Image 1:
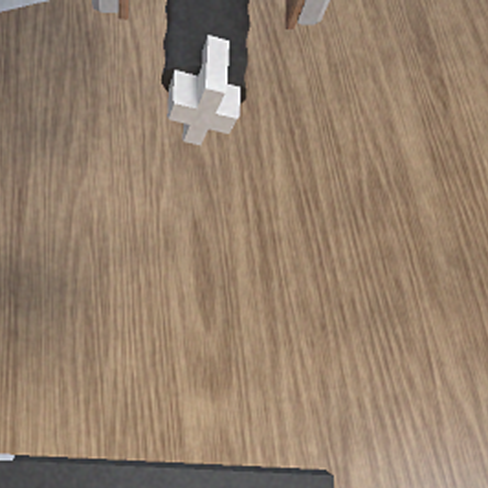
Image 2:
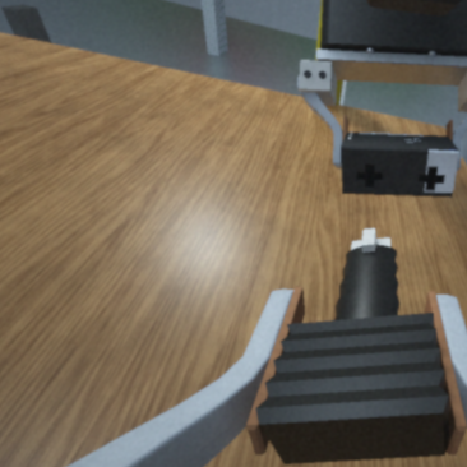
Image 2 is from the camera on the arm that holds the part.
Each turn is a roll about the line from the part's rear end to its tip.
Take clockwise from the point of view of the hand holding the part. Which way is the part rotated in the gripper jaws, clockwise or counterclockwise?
Counterclockwise

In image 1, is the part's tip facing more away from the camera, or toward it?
Toward

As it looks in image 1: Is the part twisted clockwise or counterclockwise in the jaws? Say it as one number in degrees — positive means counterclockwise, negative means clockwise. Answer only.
-10.6

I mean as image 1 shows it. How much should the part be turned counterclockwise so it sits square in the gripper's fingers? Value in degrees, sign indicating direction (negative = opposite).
+10.6

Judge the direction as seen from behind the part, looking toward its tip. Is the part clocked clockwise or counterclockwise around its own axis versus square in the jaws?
Counterclockwise
